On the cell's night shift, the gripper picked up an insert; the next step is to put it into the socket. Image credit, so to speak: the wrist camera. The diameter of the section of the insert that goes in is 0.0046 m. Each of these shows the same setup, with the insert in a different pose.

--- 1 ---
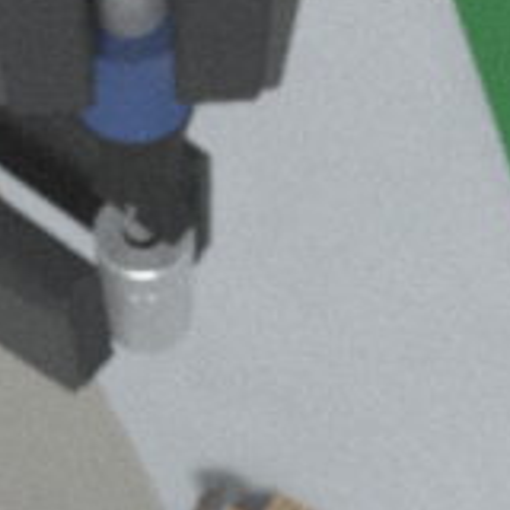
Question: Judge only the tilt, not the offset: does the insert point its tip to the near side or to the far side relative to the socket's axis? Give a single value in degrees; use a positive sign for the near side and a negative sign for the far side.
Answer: 0

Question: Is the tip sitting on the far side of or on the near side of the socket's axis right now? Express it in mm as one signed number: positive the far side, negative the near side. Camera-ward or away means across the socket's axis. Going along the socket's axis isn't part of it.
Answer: 0.0

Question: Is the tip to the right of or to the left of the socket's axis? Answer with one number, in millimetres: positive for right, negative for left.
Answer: -0.1

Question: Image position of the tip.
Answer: (142, 226)

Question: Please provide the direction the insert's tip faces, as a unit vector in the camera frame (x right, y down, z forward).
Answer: [0.03, 0.29, 0.96]

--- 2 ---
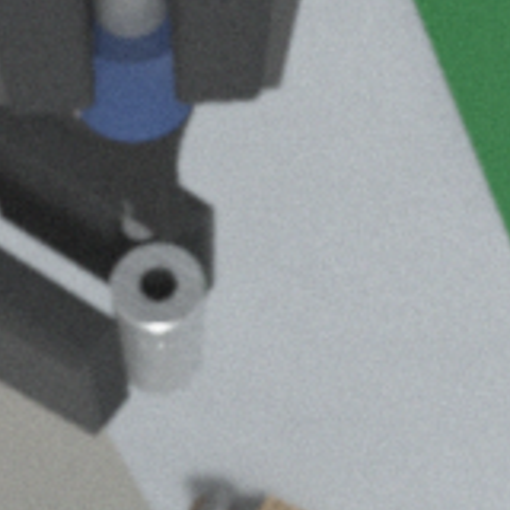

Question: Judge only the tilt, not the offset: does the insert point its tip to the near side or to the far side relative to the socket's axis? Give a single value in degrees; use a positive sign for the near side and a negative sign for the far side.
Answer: 0

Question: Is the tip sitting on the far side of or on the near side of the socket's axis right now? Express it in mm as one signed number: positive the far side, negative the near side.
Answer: 2.7

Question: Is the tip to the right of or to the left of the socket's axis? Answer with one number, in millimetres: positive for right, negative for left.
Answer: -2.0

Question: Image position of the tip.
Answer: (141, 224)

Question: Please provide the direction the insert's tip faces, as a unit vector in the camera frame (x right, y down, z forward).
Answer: [0.03, 0.28, 0.96]

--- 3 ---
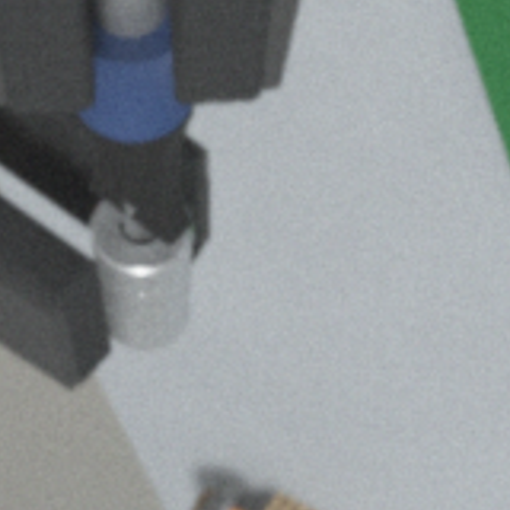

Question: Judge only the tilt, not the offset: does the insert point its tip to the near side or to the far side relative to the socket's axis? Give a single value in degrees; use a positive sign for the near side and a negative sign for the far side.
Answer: 0

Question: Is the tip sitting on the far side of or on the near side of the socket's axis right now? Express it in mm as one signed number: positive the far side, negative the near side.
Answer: 0.0

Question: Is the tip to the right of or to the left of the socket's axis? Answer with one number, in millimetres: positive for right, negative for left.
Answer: 0.0

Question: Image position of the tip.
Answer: (141, 225)

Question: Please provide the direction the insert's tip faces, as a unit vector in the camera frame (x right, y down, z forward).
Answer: [0.03, 0.28, 0.96]

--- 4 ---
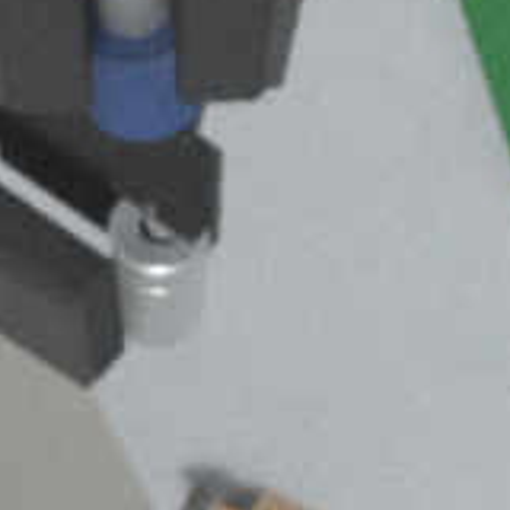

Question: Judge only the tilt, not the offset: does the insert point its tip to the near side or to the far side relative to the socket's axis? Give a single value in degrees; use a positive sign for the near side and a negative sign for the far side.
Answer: 0

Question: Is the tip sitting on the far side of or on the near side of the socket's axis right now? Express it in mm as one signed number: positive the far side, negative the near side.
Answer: -1.1

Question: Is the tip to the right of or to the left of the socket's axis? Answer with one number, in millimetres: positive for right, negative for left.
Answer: 0.6

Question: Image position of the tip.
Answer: (164, 224)

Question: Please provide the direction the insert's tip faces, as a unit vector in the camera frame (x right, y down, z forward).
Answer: [0.09, 0.28, 0.96]

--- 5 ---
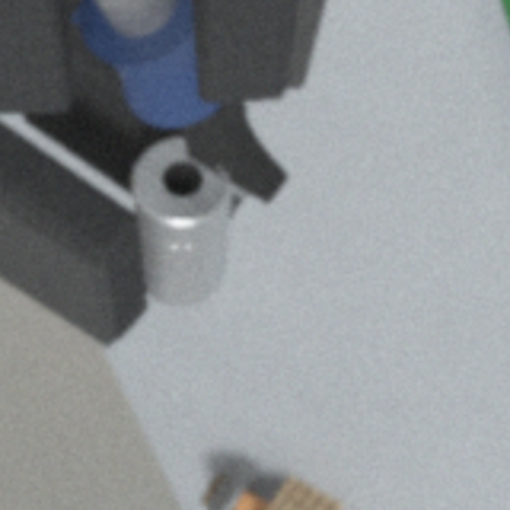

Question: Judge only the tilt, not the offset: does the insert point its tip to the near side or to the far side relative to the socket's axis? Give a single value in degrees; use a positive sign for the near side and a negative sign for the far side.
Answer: -8

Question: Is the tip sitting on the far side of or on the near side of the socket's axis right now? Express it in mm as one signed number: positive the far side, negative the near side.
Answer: -1.9

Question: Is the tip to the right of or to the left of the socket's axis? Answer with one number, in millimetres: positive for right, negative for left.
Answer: 8.5

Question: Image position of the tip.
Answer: (246, 181)

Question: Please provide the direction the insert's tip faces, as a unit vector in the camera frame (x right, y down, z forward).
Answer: [0.34, 0.16, 0.93]

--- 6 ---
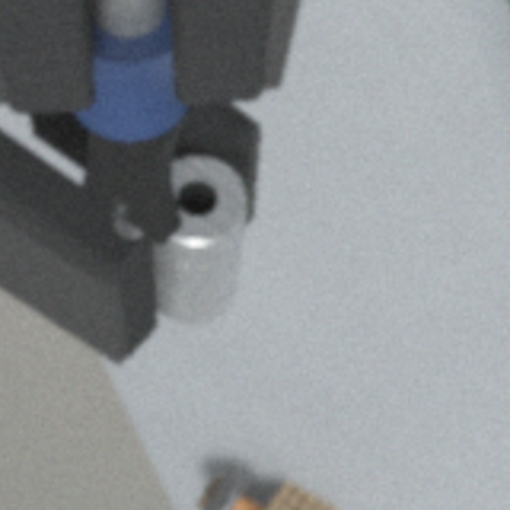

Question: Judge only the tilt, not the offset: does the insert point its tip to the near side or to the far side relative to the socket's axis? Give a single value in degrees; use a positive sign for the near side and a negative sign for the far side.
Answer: 0

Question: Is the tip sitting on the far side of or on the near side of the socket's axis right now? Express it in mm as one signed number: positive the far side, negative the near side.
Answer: -4.0

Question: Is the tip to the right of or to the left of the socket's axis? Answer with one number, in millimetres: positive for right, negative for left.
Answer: -8.7

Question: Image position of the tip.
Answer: (131, 224)

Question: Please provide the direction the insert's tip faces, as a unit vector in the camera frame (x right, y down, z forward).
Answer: [0.00, 0.28, 0.96]

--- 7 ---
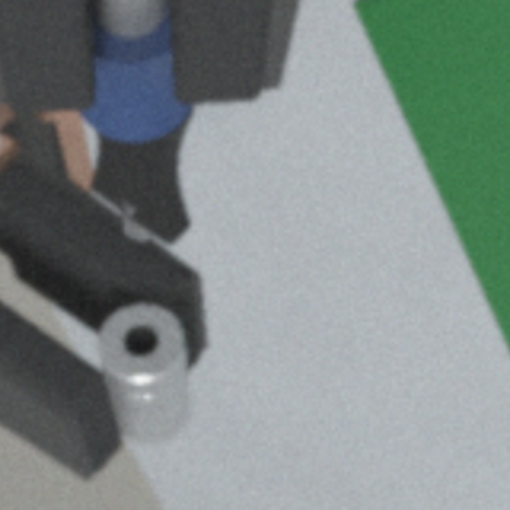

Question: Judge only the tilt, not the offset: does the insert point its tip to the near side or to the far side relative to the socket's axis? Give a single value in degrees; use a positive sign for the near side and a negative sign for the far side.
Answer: -4

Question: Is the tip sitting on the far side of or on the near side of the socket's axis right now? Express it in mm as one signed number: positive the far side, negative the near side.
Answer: 1.8

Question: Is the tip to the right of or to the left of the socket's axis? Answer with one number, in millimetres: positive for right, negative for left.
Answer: 2.3

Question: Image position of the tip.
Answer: (141, 225)

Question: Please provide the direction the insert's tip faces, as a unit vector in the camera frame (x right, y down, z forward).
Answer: [0.03, 0.28, 0.96]
